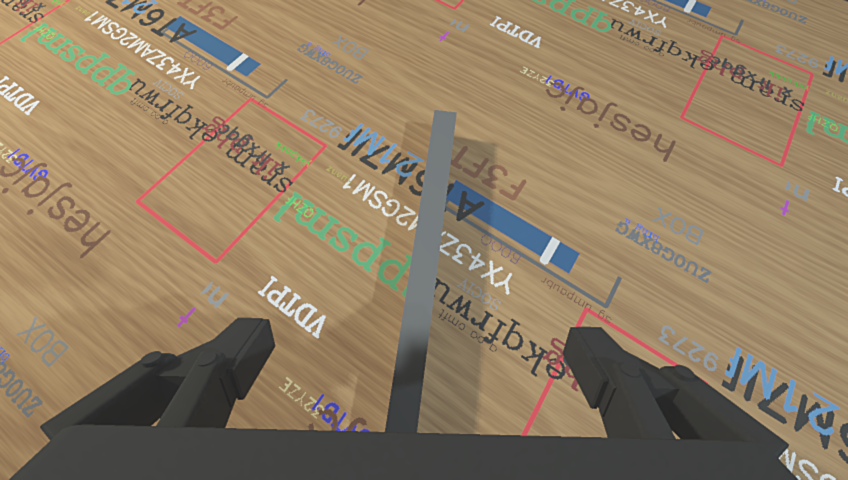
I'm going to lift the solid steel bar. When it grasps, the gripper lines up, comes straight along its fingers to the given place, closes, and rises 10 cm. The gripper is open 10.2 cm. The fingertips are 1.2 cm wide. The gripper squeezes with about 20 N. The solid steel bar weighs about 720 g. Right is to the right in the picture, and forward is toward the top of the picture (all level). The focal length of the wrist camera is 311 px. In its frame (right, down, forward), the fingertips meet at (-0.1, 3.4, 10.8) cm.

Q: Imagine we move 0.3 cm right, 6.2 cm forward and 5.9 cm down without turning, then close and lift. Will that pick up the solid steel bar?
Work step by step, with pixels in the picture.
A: Open fingertips: (338, 228) and (510, 233)
Their height above the table: 3.5 cm
Way in: clear.
Between the pads: nothing. They close 0.6 cm to the side of it.
Answer: No

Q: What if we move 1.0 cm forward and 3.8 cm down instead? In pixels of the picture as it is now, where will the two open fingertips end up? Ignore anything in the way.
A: (312, 315) and (526, 320)

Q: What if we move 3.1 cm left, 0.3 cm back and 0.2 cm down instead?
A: (185, 342) and (477, 350)

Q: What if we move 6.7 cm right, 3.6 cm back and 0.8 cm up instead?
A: (473, 460) and (825, 469)

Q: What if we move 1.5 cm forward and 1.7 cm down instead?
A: (297, 297) and (541, 304)

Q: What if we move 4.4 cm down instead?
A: (314, 336) and (524, 342)

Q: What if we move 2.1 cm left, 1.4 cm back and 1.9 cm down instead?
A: (233, 373) and (495, 379)

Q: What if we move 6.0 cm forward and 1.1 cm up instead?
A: (285, 166) and (554, 174)

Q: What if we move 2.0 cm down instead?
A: (294, 334) and (544, 341)
